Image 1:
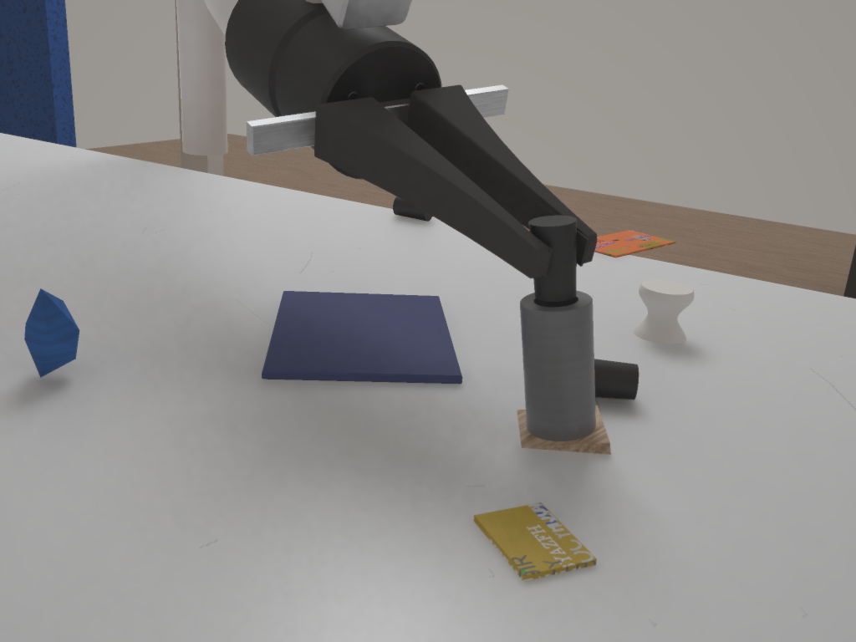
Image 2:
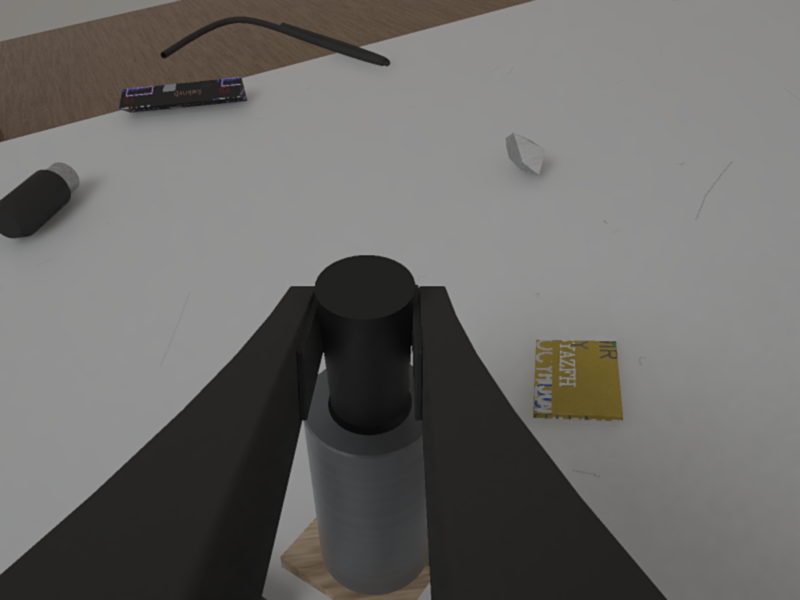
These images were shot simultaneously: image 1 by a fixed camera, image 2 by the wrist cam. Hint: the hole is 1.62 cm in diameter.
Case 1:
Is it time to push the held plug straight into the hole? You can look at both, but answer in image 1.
Yes. It's lined up and straight, so push it straight in.
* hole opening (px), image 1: (555, 300)
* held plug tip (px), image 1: (555, 295)
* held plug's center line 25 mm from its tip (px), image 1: (552, 228)
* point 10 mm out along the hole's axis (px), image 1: (554, 273)
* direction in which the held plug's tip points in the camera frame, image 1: [0.09, 0.94, 0.33]
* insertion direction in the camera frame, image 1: [0.09, 0.94, 0.33]
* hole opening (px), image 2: (370, 401)
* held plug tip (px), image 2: (369, 396)
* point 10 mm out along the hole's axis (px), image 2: (368, 365)
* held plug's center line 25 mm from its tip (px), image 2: (365, 297)
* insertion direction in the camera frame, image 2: [0.00, 0.75, 0.66]
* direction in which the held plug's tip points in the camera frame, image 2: [0.00, 0.75, 0.66]
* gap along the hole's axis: 1.8 mm
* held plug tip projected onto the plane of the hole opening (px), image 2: (369, 402)
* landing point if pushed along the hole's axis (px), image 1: (555, 299)
